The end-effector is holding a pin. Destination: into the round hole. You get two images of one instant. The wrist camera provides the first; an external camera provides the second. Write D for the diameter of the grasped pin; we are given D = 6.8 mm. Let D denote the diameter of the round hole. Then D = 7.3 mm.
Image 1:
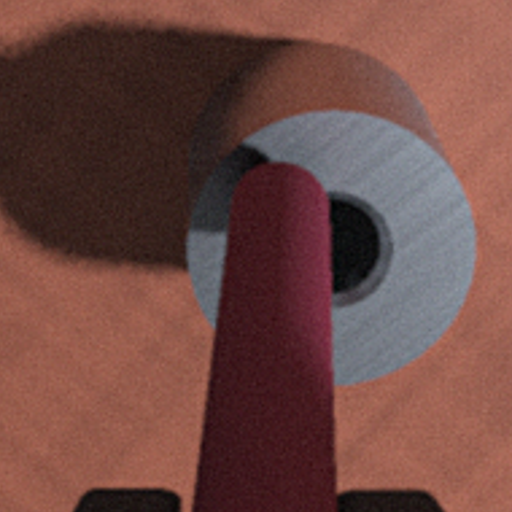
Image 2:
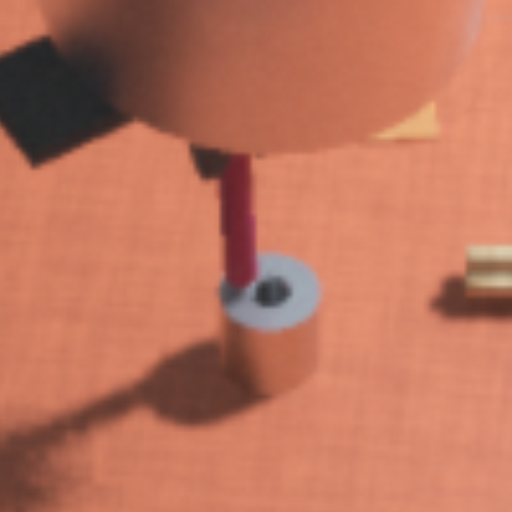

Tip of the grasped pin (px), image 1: [280, 206]
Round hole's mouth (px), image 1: [331, 250]
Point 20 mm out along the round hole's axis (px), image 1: [358, 372]
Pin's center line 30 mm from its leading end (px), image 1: [269, 417]
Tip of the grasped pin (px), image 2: [241, 276]
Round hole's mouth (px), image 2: [269, 291]
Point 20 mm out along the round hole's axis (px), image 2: [270, 222]
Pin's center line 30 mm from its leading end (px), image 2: [234, 178]
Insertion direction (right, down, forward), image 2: [-0.01, 0.62, 0.79]
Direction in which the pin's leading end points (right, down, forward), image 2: [0.03, 0.57, 0.82]
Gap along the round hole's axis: 3 mm
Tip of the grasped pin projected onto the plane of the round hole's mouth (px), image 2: [241, 286]
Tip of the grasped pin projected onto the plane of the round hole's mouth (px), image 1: [277, 192]
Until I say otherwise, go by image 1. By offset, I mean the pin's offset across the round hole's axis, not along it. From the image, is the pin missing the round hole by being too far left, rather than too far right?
Yes
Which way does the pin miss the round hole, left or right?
left
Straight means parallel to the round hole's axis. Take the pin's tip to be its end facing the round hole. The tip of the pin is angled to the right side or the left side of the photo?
It is angled to the right side.
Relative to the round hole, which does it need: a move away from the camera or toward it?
away
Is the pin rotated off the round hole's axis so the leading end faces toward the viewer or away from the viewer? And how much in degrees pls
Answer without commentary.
Toward, 1°
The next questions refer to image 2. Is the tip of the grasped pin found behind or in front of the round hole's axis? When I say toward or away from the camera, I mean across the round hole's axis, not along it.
Behind
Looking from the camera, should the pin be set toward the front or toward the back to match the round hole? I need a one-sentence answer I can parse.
It should be set toward the front.
